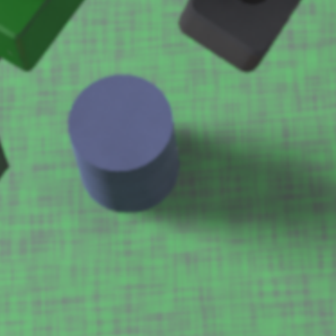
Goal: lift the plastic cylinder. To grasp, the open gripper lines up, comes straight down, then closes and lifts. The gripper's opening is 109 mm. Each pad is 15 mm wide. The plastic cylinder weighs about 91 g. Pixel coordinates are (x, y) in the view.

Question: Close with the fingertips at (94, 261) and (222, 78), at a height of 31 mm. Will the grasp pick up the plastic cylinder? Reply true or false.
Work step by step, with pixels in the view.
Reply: Way in: clear.
The fingers overlap it by 23 mm from their tips.
They meet a corner or a slope.
That's too steep for friction to hold.
Answer: false
